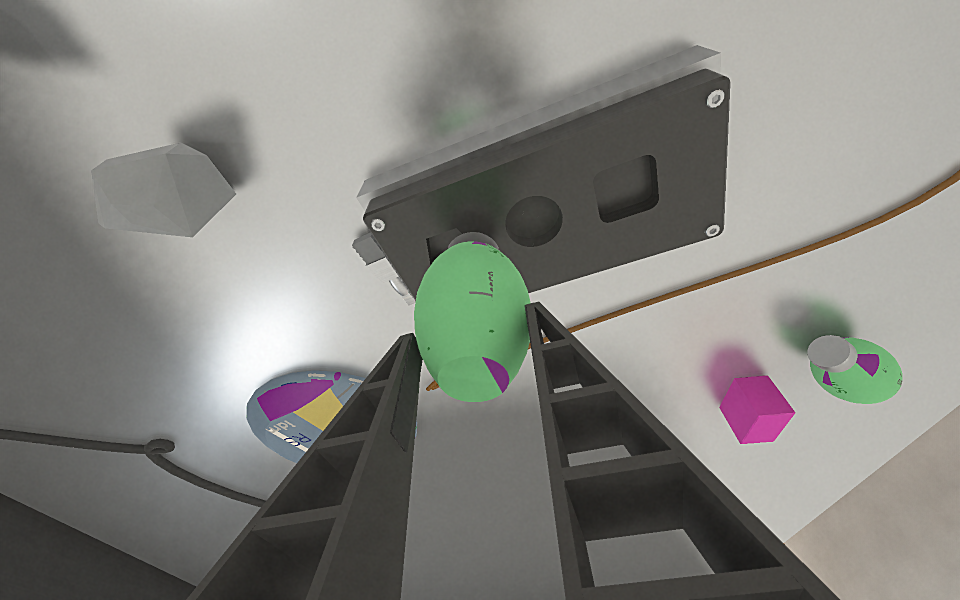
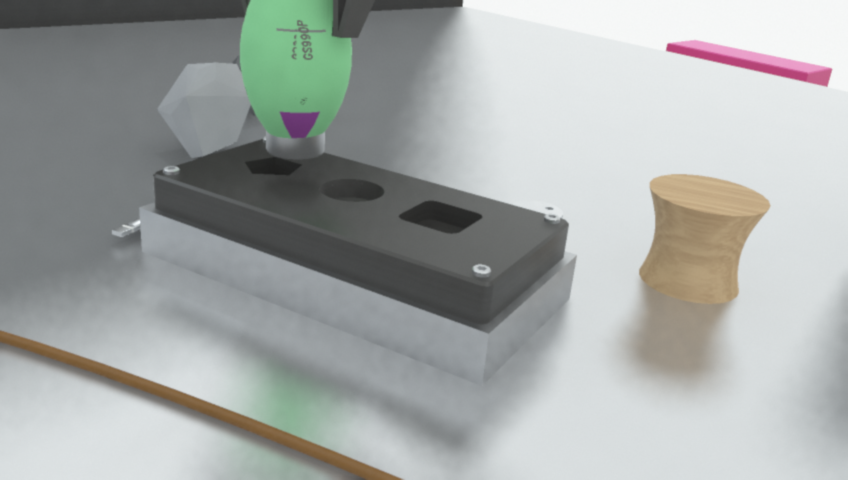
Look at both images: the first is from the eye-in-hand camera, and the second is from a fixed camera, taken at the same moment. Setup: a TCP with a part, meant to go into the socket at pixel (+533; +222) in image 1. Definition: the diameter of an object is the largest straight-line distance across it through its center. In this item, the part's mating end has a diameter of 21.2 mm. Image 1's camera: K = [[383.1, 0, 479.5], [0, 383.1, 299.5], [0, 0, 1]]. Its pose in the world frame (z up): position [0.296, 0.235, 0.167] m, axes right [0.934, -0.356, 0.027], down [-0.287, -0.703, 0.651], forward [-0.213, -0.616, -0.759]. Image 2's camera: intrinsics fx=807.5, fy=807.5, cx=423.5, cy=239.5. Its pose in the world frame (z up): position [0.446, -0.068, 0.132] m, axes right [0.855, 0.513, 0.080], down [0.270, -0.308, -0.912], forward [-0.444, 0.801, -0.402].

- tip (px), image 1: [473, 254]
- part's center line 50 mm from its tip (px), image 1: [473, 347]
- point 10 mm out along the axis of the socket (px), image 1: [537, 235]
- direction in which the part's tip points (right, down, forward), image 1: [-0.02, -0.65, 0.76]
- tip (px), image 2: [295, 150]
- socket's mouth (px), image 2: [352, 189]
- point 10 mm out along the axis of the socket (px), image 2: [353, 163]
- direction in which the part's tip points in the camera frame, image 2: [-0.07, 0.92, 0.39]
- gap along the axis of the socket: 8.4 mm
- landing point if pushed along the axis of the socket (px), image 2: [295, 172]
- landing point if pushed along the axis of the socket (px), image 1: [472, 242]
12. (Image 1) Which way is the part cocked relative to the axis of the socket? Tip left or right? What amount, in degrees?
right, 1 degree
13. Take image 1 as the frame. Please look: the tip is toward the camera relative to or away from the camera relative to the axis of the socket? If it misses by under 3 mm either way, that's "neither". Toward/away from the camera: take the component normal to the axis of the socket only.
away
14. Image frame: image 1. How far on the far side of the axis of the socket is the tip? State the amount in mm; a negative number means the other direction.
5.0
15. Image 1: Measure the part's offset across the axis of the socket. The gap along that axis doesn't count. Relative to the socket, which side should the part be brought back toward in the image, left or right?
Right
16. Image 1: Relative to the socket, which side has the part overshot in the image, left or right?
Left
